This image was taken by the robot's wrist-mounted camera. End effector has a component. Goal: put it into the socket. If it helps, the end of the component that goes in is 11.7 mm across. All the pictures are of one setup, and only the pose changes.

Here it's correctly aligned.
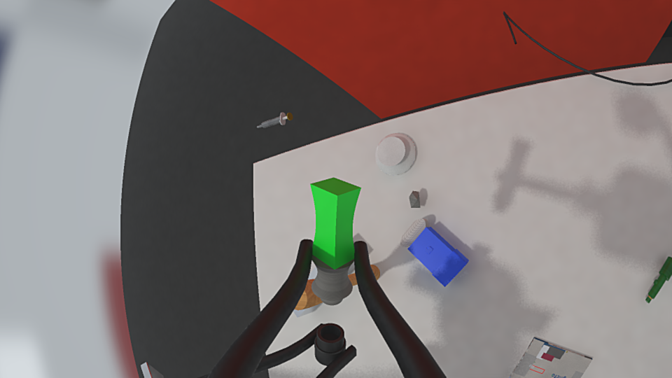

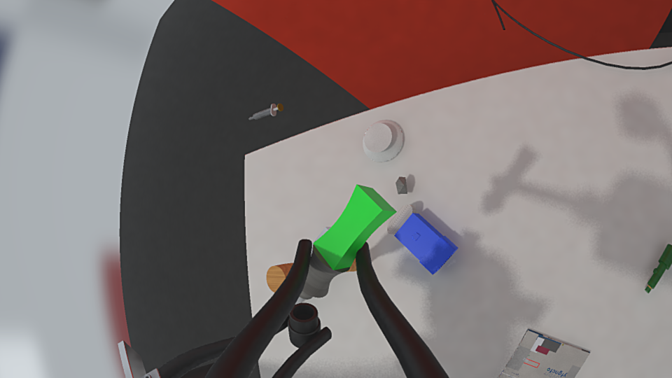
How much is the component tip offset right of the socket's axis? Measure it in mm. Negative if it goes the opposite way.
0
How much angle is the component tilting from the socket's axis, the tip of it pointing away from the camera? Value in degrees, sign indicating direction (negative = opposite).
5
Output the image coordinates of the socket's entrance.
(303, 312)
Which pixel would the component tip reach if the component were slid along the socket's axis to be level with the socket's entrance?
(304, 316)
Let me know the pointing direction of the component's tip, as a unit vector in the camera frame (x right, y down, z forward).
[-0.55, 0.78, 0.31]

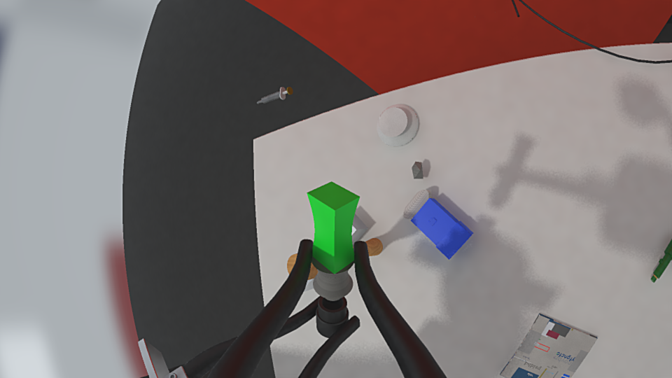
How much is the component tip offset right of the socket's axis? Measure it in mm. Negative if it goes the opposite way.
0
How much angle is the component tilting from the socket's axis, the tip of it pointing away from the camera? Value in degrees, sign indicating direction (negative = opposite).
6
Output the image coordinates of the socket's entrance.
(332, 302)
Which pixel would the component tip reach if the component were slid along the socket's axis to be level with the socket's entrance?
(332, 304)
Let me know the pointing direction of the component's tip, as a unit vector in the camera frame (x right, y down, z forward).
[-0.01, 0.86, 0.52]

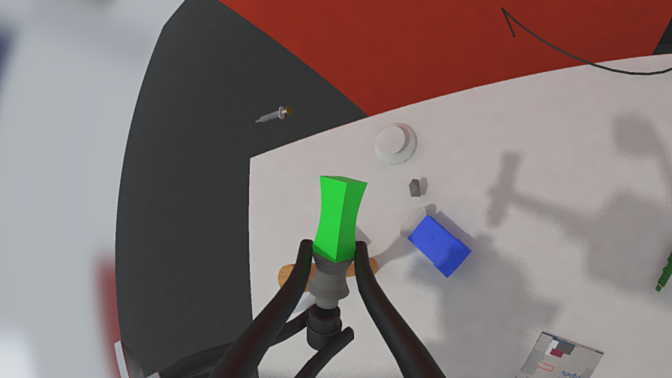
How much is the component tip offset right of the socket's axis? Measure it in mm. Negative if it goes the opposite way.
1
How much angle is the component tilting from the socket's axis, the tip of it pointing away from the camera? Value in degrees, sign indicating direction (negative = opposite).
-9
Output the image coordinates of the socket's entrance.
(325, 310)
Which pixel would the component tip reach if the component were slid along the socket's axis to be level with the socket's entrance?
(325, 313)
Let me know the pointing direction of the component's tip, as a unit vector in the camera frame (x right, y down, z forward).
[-0.13, 0.98, 0.16]

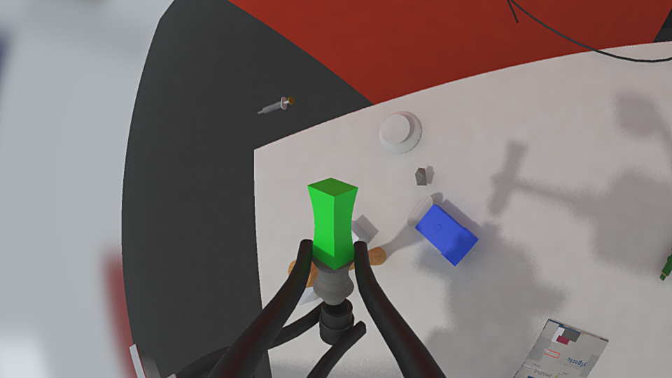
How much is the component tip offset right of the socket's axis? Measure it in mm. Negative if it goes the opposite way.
-2
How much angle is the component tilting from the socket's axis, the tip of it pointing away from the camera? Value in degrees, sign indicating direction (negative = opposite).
1
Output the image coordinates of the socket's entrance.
(337, 306)
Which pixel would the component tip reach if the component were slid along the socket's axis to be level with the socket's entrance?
(333, 304)
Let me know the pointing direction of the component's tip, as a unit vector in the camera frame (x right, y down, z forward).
[0.00, 0.93, 0.38]

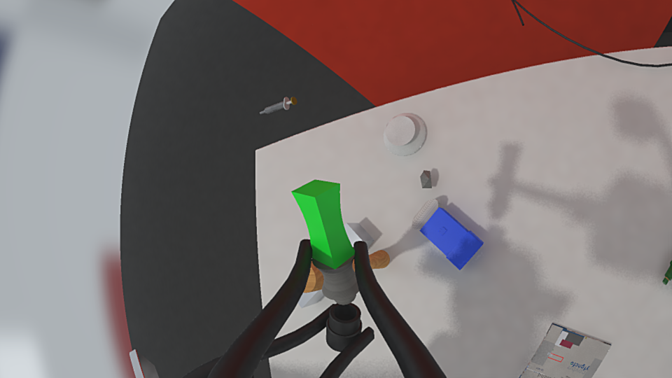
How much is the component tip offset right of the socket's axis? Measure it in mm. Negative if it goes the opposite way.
-1
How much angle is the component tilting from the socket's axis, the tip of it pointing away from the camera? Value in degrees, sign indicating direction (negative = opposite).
1
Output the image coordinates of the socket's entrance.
(345, 312)
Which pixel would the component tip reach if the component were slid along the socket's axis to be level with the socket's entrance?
(344, 304)
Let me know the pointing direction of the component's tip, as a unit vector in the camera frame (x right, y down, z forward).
[0.22, 0.91, 0.36]

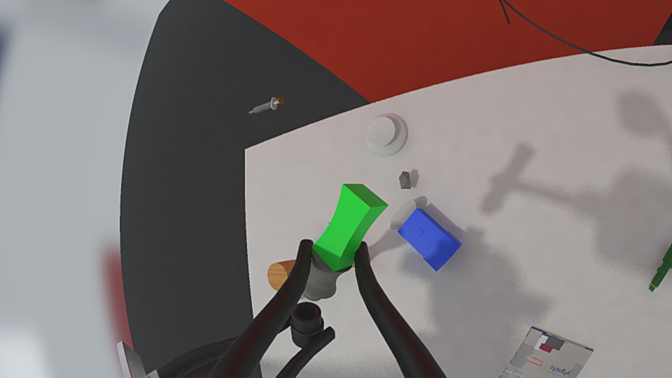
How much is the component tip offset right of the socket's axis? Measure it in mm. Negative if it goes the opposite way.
3
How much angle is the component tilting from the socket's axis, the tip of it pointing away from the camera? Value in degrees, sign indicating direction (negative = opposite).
4
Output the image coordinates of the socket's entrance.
(306, 311)
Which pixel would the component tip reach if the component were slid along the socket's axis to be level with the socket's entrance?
(312, 310)
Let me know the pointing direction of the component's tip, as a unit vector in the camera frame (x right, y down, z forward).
[-0.40, 0.83, 0.38]

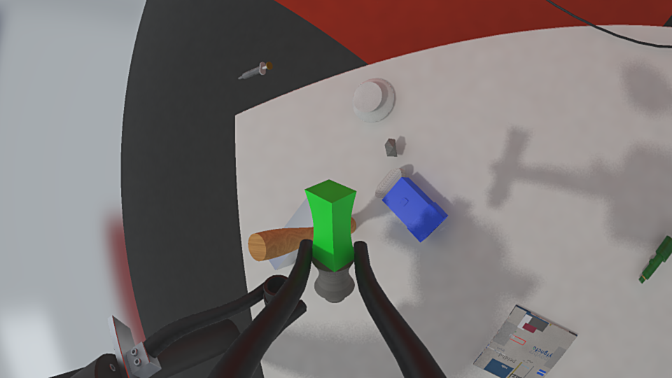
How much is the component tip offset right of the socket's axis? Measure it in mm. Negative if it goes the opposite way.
30
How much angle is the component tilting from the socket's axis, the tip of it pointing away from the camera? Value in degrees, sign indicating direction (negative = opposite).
-5
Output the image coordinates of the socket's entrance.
(277, 285)
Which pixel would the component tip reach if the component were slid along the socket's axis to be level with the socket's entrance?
(334, 298)
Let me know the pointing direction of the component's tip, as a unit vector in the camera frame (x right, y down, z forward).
[0.03, 0.89, 0.45]
